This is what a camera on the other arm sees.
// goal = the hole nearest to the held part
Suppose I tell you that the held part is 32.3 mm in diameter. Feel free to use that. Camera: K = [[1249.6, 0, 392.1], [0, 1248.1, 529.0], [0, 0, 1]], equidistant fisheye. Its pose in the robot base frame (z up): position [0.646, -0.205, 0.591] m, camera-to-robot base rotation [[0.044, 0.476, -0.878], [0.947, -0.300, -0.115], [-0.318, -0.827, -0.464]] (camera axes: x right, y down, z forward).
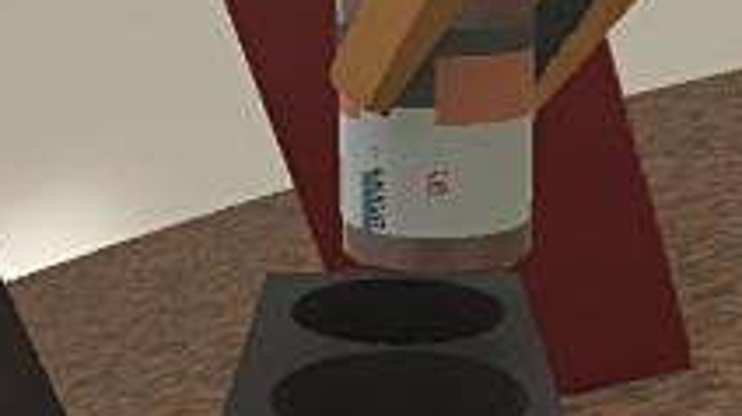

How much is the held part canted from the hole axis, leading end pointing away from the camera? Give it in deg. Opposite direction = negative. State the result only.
1

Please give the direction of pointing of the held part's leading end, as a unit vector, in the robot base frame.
[-0.02, -0.30, -0.95]

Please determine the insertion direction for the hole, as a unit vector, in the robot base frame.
[0.00, -0.32, -0.95]

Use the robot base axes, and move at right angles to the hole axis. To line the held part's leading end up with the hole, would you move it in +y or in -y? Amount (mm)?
-y, 6 mm

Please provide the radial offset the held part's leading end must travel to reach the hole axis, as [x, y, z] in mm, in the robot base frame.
[-5.1, -6.0, 2.0]

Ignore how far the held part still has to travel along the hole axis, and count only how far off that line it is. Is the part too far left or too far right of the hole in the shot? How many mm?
Right, 7 mm

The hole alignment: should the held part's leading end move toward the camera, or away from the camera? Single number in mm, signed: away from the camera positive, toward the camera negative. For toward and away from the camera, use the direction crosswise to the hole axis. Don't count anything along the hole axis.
5

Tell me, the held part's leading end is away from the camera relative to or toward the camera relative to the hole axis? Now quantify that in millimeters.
Toward, 5 mm

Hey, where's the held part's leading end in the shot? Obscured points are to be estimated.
(436, 254)

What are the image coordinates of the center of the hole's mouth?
(398, 308)

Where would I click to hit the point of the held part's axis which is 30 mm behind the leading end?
(436, 85)

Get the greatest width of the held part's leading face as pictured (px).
162 px

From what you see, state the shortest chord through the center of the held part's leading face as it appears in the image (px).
47 px

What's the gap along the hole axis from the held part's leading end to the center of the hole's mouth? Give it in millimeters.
12 mm

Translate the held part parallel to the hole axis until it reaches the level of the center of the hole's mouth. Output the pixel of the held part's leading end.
(435, 317)
